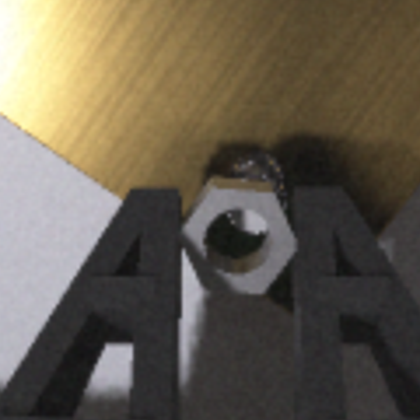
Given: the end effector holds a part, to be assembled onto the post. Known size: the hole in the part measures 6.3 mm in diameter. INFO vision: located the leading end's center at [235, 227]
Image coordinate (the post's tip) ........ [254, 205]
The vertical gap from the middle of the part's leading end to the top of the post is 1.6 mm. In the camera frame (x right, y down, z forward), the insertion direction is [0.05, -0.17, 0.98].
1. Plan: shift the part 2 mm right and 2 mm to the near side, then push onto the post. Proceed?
No. Tilt the part's rear end 5 deg left and 2 deg to the far side, pivoting on its leading end. Then make that move, and push it straight on.
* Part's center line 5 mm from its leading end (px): [238, 241]
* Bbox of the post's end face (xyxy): [224, 176, 284, 233]
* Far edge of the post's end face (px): [250, 233]
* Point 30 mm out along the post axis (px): [241, 325]
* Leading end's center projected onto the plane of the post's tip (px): [236, 222]
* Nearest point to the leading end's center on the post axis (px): [254, 210]
